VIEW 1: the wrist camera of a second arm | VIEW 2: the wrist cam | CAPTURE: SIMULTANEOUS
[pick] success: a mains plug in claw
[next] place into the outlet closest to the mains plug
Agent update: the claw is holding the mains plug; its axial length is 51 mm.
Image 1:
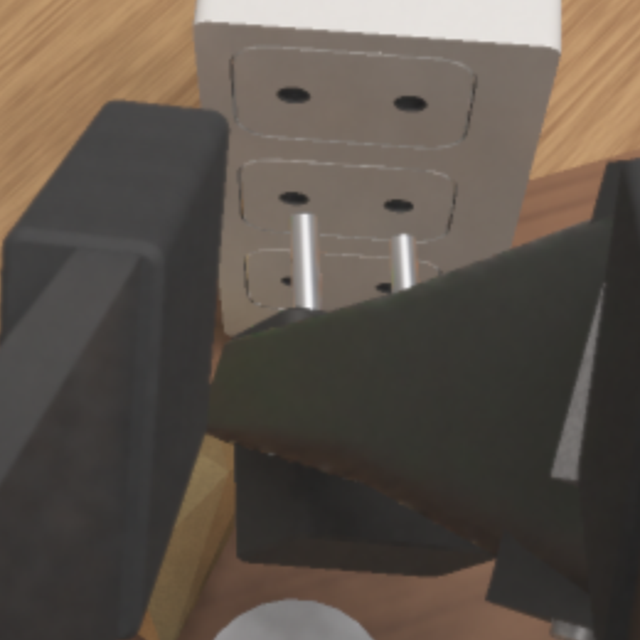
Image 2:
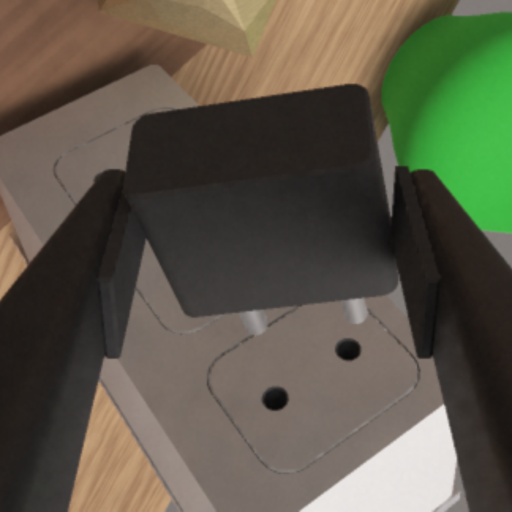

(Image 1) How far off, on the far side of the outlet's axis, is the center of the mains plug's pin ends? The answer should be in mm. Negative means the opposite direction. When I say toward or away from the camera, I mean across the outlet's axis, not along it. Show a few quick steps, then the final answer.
Image 1: tip at (353, 227), outlet at (352, 99)
Image 2: tip at (306, 320), outlet at (312, 373)
Let g be the gap along the axis, d the offset away from image 1's camera, and s the offset to the right in image 1
s ≈ 1.8 mm
In image 1 it looks 19.6 mm out along the axis: 0.88 g + 0.47 d = 19.6
In image 2 it looks -0.3 mm across the axis (right is positive): -0.53 d - 0.85 s = -0.3
Solving: g = 23.5 mm, d = -2.3 mm
Final answer: -2.3
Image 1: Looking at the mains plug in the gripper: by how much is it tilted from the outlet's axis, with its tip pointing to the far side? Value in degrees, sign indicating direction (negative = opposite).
-3
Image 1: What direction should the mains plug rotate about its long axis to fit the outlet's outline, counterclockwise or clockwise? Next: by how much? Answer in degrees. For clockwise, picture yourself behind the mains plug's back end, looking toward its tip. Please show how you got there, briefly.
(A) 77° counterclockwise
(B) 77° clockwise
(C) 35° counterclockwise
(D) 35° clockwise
Across its tip, its midline runs from (292, 213) to (412, 239)
Matched to the outlet, that would run from (278, 230) to (428, 223)
So it's rolled about 35° clockwise
Final answer: C
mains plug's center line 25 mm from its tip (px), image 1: (362, 382)
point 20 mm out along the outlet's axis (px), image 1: (343, 211)
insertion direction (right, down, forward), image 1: [0.05, -0.89, 0.45]
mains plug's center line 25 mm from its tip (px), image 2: (280, 242)
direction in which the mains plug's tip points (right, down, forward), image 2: [0.20, 0.70, 0.69]
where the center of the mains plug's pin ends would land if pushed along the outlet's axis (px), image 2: (312, 386)
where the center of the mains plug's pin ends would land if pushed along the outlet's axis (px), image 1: (363, 93)
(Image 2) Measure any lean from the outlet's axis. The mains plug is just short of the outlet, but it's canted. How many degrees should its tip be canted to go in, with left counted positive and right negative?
+7°
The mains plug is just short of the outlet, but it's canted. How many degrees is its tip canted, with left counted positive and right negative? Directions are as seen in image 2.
-7°
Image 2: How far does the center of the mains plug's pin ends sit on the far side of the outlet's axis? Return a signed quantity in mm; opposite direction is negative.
-2.9
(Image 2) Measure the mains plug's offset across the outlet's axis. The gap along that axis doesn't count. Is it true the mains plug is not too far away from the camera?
Yes
